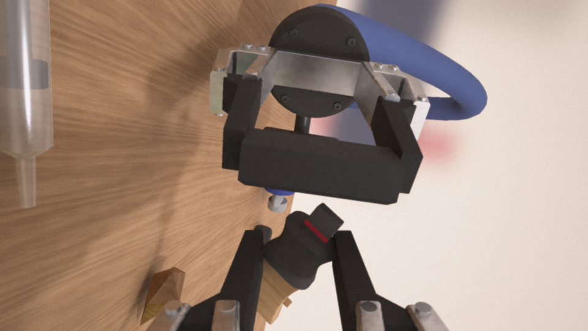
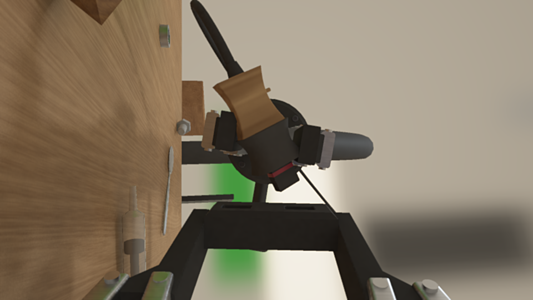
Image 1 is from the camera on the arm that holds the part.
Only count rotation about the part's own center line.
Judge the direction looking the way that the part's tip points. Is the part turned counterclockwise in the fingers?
yes
